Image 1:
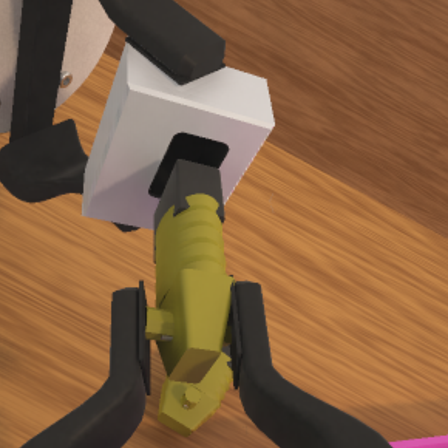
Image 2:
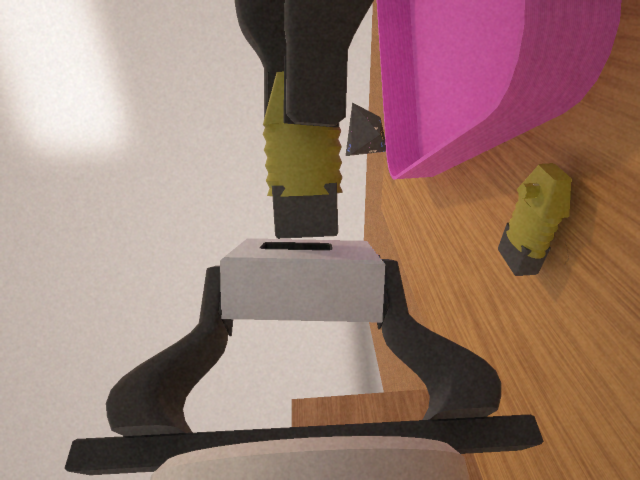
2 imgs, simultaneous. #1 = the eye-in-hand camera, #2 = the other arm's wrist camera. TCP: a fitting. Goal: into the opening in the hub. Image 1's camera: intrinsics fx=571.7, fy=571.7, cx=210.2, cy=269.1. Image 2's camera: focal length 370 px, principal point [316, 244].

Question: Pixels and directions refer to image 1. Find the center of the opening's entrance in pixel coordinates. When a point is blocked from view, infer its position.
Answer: [187, 171]
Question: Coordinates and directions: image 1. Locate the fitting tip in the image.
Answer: [185, 191]
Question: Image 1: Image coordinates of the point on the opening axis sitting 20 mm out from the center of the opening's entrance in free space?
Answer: [191, 241]
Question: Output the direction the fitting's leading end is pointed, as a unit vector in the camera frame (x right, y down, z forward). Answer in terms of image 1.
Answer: [-0.06, -0.78, 0.62]
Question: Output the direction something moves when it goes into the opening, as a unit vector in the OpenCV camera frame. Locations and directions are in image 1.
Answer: [-0.07, -0.82, 0.57]
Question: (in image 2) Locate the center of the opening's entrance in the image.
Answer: [296, 245]
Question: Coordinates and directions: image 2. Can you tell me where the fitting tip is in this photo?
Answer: [307, 234]
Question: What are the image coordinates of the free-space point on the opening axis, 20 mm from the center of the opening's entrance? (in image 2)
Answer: [297, 177]
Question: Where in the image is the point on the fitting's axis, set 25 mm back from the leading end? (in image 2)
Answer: [302, 148]
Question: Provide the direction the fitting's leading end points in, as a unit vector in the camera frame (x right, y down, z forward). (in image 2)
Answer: [0.04, 0.98, 0.21]
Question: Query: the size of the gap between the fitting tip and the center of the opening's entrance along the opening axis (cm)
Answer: 0.3 cm
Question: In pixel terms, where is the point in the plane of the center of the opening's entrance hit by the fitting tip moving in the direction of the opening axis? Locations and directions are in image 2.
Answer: [306, 245]
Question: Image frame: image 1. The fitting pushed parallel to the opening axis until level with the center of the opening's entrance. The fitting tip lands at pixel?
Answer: [185, 180]
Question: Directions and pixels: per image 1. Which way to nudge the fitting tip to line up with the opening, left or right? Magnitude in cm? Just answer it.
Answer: right, 0.1 cm
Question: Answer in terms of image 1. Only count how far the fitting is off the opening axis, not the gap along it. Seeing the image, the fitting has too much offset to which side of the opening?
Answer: The left
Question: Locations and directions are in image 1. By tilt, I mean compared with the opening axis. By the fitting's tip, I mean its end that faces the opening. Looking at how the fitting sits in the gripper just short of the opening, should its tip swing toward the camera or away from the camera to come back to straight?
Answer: Its tip should swing 4.1° toward the camera.
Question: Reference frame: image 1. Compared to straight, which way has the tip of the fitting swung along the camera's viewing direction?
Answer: Away from the camera
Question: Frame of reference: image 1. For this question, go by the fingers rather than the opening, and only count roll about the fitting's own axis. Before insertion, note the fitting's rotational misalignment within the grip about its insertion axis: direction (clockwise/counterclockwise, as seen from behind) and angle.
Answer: Clockwise, 20.8°
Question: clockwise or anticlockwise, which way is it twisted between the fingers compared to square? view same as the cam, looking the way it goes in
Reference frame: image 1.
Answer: clockwise
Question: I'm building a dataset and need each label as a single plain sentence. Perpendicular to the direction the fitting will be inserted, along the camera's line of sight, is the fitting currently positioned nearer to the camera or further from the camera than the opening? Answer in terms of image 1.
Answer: It is positioned further from the camera.
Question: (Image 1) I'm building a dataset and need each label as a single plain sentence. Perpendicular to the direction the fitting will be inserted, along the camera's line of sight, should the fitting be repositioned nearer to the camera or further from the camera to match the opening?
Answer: It should be repositioned nearer to the camera.
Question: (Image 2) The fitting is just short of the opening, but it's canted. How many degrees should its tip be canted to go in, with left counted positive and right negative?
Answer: +3.7°
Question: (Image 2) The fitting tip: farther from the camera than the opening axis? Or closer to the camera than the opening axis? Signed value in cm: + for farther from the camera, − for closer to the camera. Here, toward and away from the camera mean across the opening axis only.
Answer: 0.0
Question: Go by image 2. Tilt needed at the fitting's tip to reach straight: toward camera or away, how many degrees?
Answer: Toward, 2.0°
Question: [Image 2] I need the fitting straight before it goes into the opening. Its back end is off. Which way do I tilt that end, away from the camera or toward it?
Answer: Away from the camera.
